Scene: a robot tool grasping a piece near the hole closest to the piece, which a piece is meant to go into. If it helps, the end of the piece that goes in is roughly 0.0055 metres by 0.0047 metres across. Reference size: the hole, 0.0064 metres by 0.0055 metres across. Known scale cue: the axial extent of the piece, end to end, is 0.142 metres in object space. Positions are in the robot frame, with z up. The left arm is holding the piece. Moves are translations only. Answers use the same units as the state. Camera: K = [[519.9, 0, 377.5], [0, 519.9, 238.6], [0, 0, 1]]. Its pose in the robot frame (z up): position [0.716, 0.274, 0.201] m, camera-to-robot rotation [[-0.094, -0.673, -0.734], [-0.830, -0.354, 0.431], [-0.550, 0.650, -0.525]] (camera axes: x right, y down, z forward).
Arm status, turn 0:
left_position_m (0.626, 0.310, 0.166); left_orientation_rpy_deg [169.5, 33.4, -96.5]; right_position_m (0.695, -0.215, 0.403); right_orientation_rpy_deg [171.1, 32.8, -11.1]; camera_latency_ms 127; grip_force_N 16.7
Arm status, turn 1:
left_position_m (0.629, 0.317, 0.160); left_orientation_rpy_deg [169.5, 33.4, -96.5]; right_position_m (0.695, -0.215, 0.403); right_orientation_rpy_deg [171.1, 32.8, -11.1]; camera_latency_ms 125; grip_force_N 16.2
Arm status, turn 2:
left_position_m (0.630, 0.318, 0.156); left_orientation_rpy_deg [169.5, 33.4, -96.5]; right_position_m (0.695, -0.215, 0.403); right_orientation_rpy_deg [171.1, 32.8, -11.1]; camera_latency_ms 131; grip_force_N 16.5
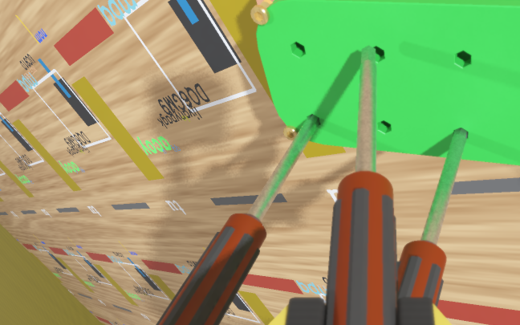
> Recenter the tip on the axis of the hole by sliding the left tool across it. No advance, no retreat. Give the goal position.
(0.624, 0.318, 0.156)

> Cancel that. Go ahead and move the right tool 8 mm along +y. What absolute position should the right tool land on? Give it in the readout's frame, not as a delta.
(0.695, -0.207, 0.403)

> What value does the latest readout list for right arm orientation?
[171.1, 32.8, -11.1]

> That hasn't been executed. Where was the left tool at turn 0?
(0.626, 0.310, 0.166)
